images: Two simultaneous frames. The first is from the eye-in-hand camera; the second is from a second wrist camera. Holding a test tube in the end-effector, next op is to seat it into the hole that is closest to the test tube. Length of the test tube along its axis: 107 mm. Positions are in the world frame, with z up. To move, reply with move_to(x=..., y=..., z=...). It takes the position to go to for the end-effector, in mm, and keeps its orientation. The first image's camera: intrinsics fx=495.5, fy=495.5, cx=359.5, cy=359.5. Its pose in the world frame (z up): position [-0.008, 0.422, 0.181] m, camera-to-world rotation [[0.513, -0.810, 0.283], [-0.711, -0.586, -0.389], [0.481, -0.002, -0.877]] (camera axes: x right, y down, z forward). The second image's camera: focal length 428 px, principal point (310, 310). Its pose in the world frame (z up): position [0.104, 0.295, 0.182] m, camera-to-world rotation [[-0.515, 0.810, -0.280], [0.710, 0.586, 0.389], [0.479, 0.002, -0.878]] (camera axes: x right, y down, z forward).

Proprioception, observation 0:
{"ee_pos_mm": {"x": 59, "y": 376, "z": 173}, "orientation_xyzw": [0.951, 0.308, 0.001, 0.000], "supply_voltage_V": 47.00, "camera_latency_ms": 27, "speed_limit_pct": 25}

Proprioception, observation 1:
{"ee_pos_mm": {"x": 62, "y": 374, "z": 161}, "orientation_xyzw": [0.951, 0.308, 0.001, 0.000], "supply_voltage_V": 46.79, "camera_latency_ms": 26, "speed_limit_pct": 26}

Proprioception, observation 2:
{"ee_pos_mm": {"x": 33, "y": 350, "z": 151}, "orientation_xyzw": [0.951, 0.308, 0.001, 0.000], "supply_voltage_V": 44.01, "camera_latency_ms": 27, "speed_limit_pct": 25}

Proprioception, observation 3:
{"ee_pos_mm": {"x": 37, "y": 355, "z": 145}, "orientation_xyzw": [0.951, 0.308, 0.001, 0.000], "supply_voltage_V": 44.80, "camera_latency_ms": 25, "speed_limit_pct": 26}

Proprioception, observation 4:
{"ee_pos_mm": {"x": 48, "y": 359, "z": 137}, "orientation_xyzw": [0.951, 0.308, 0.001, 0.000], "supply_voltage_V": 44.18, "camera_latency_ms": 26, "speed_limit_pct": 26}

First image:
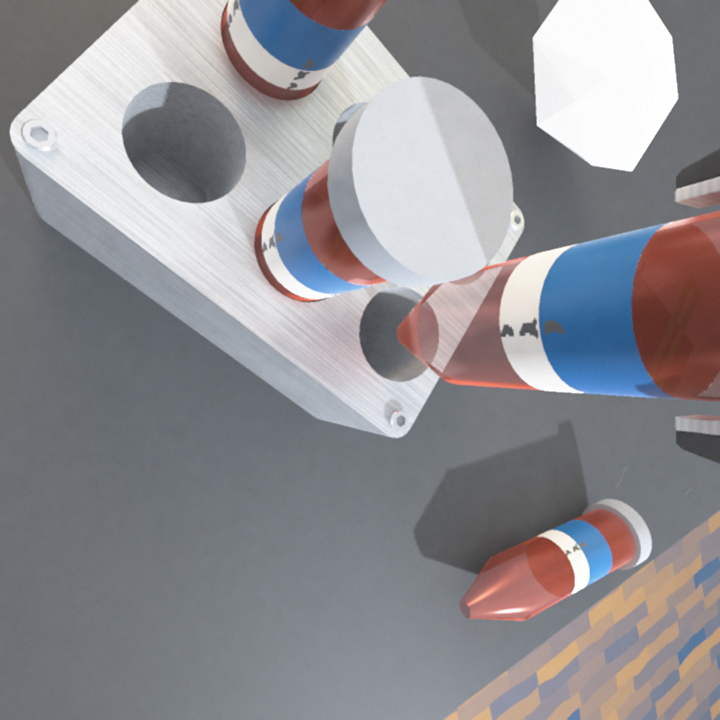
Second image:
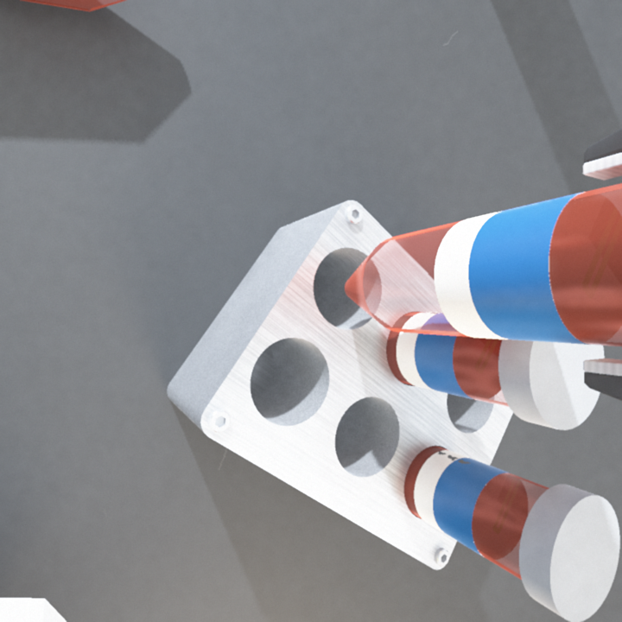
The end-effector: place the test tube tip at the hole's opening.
move_to(x=48, y=359, z=134)

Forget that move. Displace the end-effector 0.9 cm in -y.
move_to(x=48, y=350, z=137)

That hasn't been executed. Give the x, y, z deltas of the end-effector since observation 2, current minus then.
{"x": 15, "y": 9, "z": -14}
